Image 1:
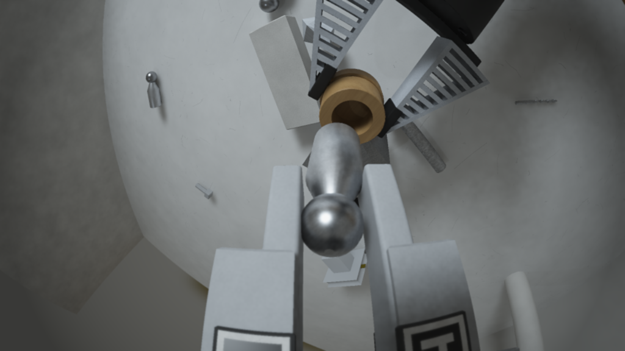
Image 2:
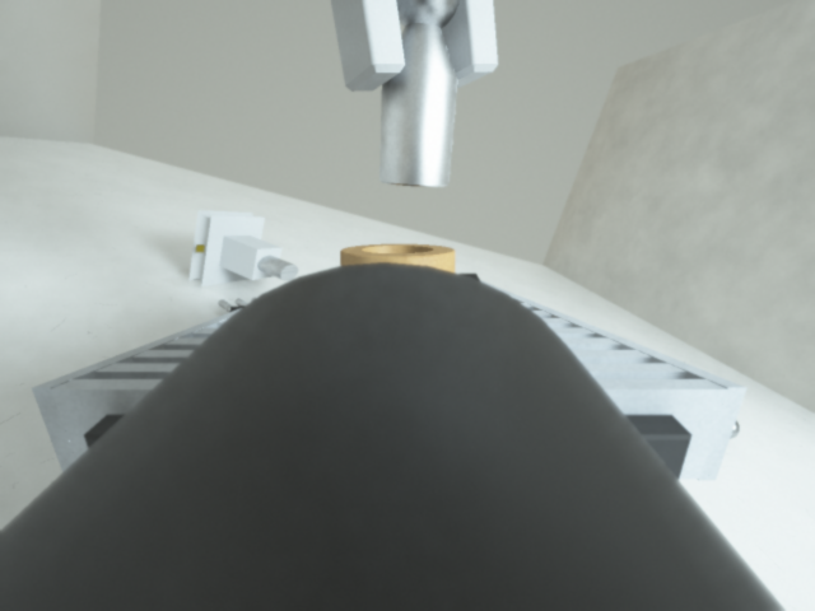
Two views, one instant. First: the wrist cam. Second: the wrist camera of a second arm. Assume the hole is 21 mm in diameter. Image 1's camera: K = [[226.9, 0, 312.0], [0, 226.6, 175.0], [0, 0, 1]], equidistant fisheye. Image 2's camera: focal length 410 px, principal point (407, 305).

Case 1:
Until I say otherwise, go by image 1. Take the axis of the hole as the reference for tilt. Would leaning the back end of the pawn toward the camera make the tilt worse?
Yes

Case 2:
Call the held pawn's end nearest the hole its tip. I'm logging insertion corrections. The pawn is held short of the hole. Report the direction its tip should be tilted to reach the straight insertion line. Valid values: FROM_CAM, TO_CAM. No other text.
TO_CAM

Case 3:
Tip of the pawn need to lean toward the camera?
Yes

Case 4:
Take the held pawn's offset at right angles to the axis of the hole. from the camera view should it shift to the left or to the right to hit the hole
to the right

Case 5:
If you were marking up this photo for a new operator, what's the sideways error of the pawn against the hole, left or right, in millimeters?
Left, 7 mm

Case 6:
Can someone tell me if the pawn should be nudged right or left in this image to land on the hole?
It should be nudged right.

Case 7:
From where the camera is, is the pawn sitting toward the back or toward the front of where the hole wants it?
back

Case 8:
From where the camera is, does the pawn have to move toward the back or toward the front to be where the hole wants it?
front
